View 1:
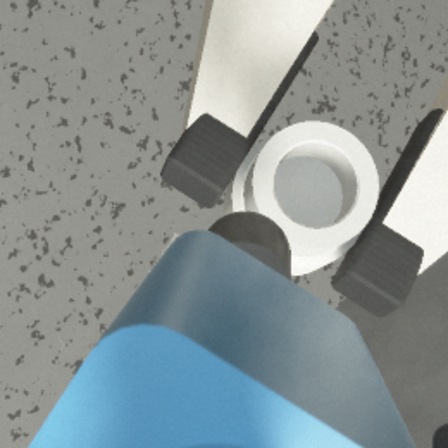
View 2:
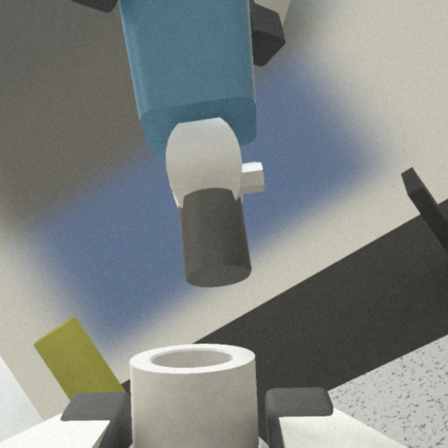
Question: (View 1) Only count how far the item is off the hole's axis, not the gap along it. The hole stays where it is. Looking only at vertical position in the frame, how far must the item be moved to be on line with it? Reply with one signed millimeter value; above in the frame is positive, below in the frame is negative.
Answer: +10.4 mm

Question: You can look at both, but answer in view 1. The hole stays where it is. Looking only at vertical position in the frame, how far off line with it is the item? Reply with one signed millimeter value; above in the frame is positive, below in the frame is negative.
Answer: -10.4 mm

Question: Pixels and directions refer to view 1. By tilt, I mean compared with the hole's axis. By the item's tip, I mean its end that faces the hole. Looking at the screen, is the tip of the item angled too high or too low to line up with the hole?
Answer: Too high

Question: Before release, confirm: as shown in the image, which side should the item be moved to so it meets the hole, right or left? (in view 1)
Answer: Right

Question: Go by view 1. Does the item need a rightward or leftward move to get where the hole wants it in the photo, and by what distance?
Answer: Rightward, 10.6 mm

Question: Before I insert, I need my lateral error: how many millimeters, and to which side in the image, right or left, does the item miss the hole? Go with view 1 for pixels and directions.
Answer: 10.6 mm, left

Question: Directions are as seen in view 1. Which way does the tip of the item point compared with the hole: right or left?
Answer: Right

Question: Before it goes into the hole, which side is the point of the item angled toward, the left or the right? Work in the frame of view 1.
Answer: It's angled toward the right.
